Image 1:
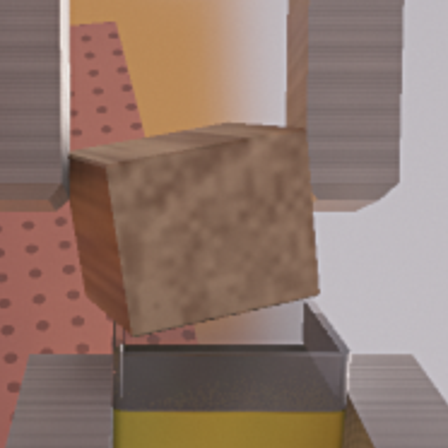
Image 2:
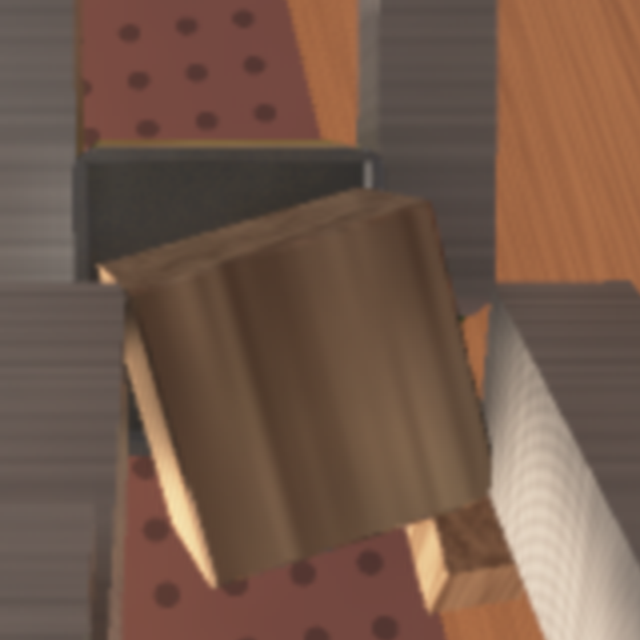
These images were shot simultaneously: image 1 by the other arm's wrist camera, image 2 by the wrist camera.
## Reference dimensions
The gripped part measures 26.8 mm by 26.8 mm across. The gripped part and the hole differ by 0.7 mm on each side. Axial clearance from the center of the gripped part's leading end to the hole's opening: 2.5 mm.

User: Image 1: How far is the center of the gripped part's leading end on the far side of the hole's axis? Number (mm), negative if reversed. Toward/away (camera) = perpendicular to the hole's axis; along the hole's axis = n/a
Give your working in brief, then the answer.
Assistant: Leading end at (195, 297), hole at (222, 323)
Gap along the axis ≈ 2.5 mm
Pushed straight in, it lands at (194, 314)
Its miss has a component of 8.1 px to the far side
Scale that way ≈ 1.81 px/mm
Offset = 8.1 / 1.81 = 4.5 mm
Final answer: 4.5
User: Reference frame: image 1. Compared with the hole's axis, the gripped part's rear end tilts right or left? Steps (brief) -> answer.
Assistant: Leading end at (195, 297)
20 mm back along its center line: (177, 158)
If it were straight, that would be at (198, 156)
The difference has a component of 21.5 px left
At about 7.23 px/mm, that's 21.5 / 7.23 = 3.0 mm
Its rear end leans asin(3.0 / 20) = 9° that way, so its leading end points right
Final answer: left
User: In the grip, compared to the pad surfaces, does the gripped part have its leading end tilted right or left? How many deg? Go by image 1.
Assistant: right, 9 deg
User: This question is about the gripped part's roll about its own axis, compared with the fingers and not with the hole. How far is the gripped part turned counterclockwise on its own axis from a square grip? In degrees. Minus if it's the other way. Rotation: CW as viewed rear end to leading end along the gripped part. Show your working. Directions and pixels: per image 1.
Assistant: Across its leading end, its midline runs from (109, 316) to (277, 279)
Square in the fingers, that would run from (107, 310) to (284, 284)
So it's rolled about 16° counterclockwise
Final answer: 16
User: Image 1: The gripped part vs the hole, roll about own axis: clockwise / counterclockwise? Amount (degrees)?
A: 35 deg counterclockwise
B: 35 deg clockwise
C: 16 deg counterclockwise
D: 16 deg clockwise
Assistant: C
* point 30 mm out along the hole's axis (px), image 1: (229, 101)
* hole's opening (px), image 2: (228, 304)
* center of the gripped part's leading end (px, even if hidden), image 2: (265, 355)
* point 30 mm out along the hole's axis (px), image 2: (244, 351)
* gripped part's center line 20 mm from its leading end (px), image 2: (315, 392)
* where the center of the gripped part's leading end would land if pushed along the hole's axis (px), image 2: (263, 351)
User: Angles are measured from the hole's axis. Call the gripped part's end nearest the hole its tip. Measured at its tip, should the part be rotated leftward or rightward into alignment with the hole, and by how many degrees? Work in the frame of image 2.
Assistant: Rightward, 9°
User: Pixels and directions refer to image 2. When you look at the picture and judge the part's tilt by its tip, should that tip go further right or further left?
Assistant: The tip should go further right.
